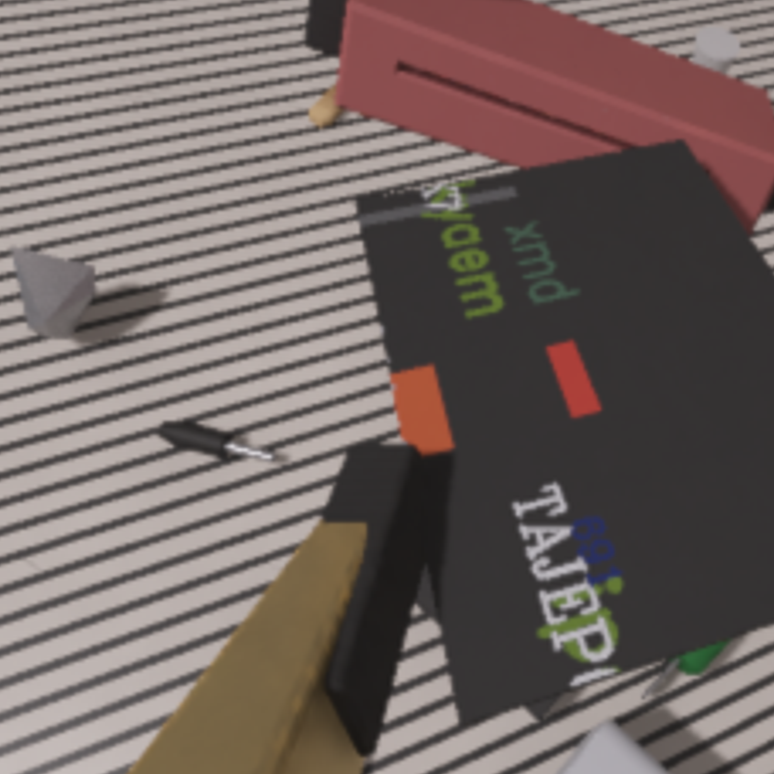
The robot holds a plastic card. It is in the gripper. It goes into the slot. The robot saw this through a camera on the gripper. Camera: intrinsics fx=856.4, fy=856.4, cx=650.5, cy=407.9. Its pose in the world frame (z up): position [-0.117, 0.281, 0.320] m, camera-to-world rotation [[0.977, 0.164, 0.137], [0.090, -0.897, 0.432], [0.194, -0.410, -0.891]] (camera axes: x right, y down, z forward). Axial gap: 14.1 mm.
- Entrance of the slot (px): (558, 124)
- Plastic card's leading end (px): (525, 169)
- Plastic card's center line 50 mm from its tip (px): (620, 384)
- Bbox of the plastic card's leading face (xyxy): [363, 139, 675, 202]
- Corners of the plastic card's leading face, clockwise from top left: (363, 197), (675, 139), (674, 144), (364, 202)
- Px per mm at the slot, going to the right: 5.9
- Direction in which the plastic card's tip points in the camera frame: [-0.33, -0.71, 0.62]
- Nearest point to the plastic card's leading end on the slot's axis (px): (550, 158)
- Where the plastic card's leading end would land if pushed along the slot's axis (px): (534, 135)

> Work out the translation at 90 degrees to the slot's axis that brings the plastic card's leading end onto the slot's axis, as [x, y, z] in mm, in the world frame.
[3.7, 1.2, 2.5]

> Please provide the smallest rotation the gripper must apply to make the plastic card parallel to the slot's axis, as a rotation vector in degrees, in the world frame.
[-4, -9, -19]

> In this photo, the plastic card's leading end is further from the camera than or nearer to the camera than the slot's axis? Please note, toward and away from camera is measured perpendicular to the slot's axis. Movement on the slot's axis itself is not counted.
Further

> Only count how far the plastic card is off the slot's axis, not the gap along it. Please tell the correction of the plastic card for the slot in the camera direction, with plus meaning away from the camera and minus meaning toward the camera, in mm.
-3.1 mm

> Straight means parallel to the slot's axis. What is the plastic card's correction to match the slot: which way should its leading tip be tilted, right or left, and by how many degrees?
Right, 21 degrees

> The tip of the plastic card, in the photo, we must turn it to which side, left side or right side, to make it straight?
right

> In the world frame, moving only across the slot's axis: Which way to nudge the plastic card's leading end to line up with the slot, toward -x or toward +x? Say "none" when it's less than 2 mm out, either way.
+x

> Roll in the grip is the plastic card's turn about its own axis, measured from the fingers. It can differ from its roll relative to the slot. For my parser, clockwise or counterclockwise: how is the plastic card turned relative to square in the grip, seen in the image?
clockwise

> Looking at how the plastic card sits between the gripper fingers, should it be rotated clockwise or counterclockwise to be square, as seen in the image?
Counterclockwise

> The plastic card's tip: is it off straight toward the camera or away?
Toward, by 3°.

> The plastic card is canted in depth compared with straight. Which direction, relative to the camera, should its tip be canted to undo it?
Away from the camera

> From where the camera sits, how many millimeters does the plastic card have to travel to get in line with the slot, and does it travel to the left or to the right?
3.4 mm, to the right

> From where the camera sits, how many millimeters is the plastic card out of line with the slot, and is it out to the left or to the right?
3.4 mm, to the left

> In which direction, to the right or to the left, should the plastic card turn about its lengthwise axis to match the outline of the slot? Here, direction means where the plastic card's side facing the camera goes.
Right

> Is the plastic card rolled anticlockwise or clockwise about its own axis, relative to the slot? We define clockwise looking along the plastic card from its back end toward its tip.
Anticlockwise
